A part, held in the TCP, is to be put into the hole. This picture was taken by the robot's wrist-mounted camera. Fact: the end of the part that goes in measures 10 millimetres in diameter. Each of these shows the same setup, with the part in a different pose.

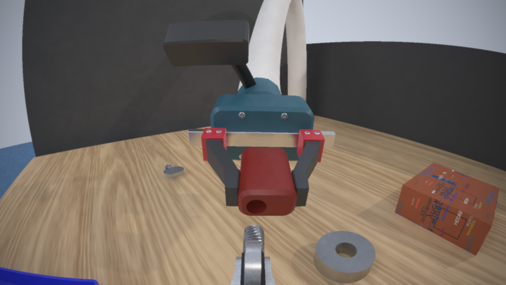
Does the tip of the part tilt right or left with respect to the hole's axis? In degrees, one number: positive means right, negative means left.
1.2

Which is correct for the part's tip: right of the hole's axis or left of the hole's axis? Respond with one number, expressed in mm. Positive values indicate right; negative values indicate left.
-1

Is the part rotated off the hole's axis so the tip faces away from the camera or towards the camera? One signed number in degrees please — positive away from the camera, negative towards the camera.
0.5
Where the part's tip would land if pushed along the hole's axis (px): (254, 207)
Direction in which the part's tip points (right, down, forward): [0.02, -0.47, 0.88]

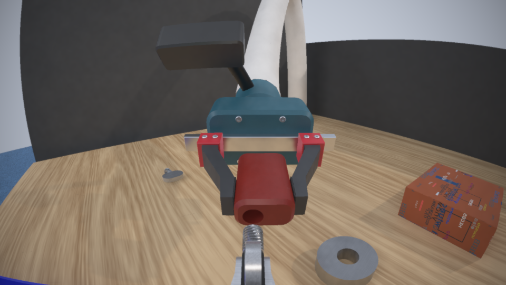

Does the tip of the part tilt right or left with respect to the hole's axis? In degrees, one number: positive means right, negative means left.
0.0

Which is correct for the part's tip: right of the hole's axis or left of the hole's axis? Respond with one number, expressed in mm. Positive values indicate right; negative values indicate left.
0

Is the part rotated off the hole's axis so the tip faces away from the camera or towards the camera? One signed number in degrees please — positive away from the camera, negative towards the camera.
0.0
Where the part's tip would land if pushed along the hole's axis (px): (252, 216)
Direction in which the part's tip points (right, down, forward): [0.00, -0.48, 0.88]

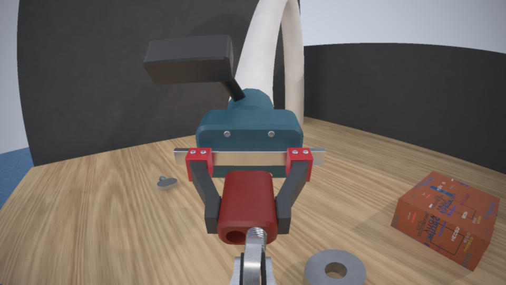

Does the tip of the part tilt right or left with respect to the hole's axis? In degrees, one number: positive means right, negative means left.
4.4

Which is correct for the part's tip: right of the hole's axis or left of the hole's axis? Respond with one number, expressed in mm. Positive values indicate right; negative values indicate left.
10

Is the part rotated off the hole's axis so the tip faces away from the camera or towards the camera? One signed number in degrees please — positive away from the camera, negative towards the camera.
10.0
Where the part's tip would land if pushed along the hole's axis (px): (256, 228)
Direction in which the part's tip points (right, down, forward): [0.07, -0.31, 0.95]

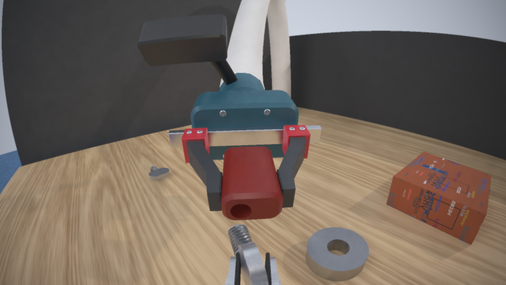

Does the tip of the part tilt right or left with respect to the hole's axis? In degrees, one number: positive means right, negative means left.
-13.4

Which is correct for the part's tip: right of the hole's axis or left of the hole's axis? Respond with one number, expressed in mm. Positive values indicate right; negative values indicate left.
-2

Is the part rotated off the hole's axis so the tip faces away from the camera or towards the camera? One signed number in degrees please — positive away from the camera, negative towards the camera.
-4.5
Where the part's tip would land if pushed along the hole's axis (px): (237, 213)
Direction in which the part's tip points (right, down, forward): [-0.30, -0.54, 0.79]

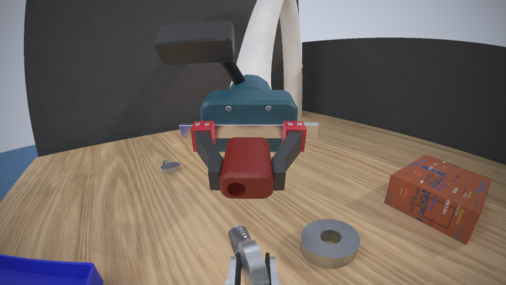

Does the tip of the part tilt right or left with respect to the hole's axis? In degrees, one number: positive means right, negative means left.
-18.1

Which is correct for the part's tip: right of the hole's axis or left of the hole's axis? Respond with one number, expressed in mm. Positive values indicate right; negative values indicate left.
2
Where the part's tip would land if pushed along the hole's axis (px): (239, 191)
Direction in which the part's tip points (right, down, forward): [-0.31, -0.45, 0.84]

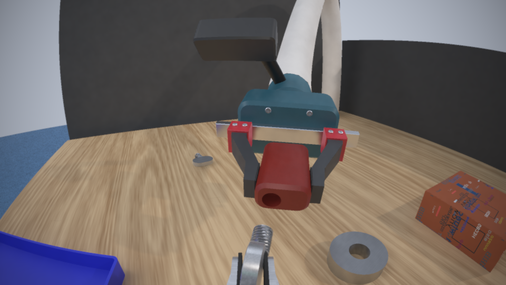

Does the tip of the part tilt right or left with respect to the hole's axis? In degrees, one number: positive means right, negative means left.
2.5

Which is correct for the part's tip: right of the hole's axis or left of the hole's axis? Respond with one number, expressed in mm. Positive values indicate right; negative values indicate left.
-2

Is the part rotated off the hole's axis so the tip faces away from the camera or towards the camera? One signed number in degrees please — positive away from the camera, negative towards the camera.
-0.2
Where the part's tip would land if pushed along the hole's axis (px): (268, 198)
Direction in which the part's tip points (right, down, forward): [0.20, -0.49, 0.85]

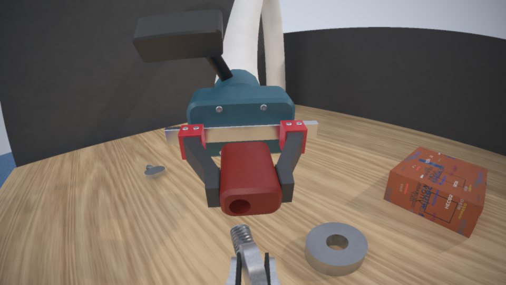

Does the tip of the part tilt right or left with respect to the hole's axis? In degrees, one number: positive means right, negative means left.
-9.3

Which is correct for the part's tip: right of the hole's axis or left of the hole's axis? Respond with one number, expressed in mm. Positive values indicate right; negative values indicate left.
-1

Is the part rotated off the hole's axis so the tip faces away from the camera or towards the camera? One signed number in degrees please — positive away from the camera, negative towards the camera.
-3.4
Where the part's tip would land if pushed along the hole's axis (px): (238, 212)
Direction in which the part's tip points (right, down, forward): [-0.26, -0.54, 0.80]

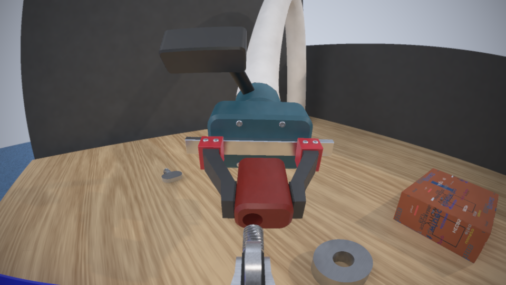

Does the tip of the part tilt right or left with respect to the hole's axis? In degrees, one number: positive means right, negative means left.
0.4

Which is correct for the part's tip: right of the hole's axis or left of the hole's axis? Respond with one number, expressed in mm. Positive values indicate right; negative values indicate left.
0

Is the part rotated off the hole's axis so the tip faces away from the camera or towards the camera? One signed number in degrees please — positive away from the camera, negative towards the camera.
0.2
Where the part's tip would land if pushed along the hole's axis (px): (253, 214)
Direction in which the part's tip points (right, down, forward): [0.01, -0.47, 0.88]
